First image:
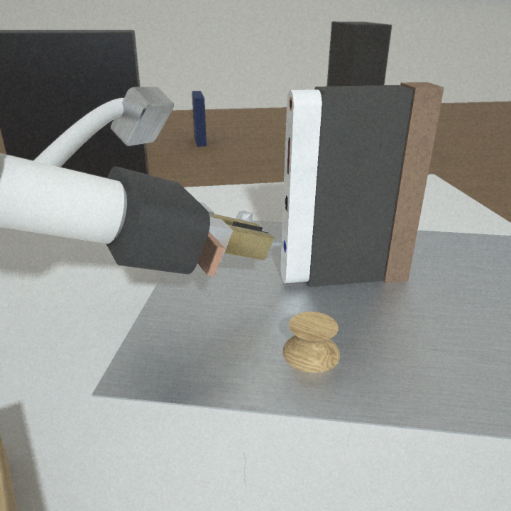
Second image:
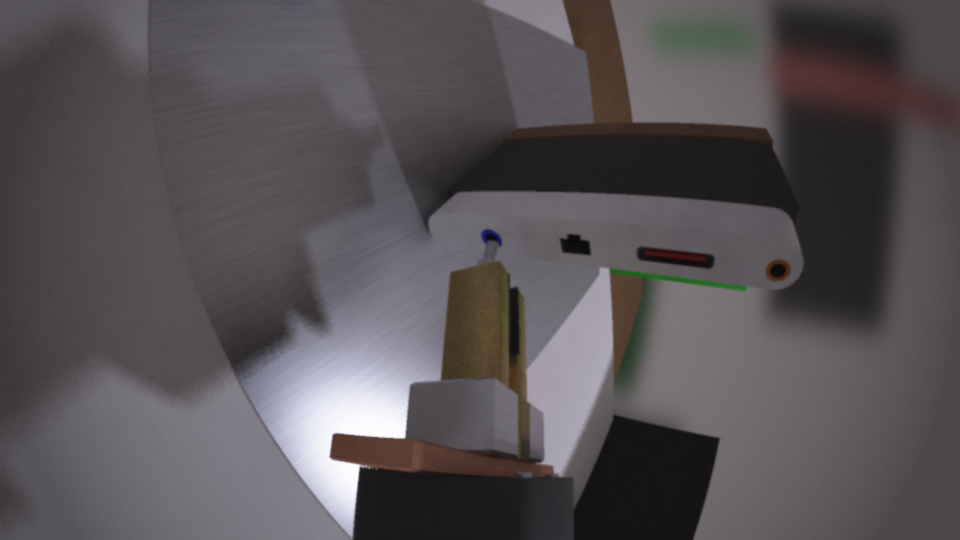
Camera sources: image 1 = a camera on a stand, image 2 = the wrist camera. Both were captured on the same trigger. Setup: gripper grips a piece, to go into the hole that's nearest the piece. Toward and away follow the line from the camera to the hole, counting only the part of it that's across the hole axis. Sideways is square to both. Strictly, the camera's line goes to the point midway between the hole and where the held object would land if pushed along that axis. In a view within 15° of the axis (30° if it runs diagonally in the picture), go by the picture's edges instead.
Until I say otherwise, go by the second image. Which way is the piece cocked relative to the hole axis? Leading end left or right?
left
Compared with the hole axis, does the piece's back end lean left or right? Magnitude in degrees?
right, 21.3 degrees
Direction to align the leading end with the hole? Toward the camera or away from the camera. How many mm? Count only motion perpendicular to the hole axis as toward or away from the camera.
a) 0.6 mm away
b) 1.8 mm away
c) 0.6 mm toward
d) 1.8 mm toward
b
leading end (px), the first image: x=281, y=243
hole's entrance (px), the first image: x=284, y=246
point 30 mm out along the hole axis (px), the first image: x=249, y=248
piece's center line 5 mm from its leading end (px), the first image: x=276, y=244
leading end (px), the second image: x=493, y=242
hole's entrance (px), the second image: x=491, y=239
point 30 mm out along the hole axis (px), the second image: x=453, y=284
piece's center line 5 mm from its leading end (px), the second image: x=491, y=252
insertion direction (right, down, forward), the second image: [0.50, -0.63, 0.60]
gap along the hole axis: 2.6 mm
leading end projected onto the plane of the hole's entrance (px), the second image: x=496, y=239
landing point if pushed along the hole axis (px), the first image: x=284, y=243
